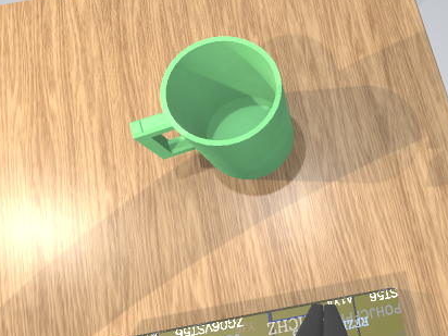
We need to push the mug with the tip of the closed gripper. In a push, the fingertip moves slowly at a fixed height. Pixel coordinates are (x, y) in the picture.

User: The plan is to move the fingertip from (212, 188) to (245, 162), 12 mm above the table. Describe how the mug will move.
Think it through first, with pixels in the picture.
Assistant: In the picture, it goes mostly right.
The center of mass is at (231, 122). Projected to the push's height, it's at (238, 132).
The push's line passes below the center of mass.
Pushing right, below the center of mass, turns it counterclockwise.
Answer: It slides, and turns counterclockwise by about 20° (seen from above).
